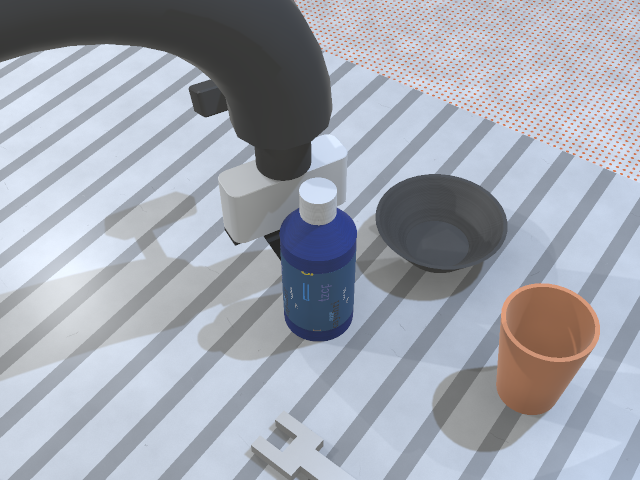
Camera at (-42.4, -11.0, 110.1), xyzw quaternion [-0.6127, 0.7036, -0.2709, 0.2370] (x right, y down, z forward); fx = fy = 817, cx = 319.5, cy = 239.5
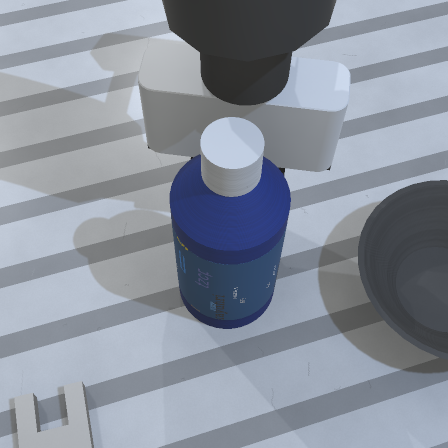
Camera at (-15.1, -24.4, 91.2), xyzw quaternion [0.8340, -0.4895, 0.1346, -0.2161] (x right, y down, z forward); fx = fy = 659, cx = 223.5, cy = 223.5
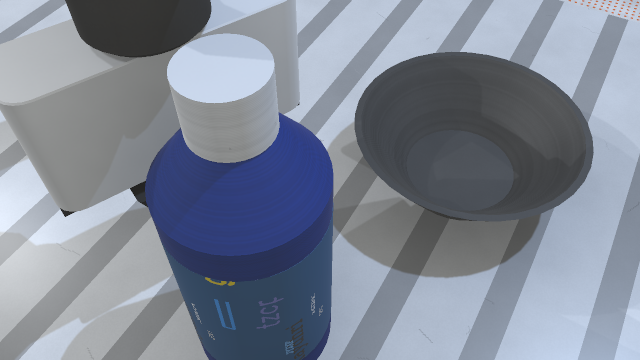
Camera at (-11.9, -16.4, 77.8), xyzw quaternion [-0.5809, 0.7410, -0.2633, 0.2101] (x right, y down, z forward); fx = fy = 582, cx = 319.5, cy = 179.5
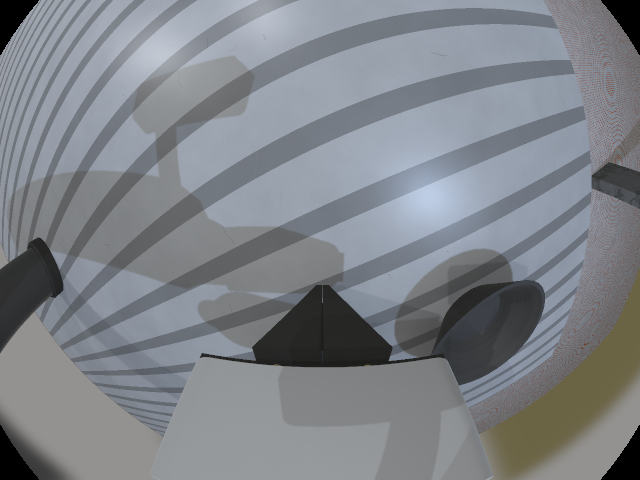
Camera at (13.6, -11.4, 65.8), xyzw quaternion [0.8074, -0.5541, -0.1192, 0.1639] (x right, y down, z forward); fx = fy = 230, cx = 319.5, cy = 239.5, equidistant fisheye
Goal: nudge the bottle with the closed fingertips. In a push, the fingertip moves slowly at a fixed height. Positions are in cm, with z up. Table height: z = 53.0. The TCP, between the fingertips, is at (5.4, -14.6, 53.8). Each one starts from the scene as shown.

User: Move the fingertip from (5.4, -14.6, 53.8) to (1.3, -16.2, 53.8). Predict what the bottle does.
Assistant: It slides along, and stays upright.

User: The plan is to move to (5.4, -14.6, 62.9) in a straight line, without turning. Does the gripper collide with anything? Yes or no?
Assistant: No

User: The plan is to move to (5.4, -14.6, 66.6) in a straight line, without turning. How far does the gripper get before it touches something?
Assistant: All the way
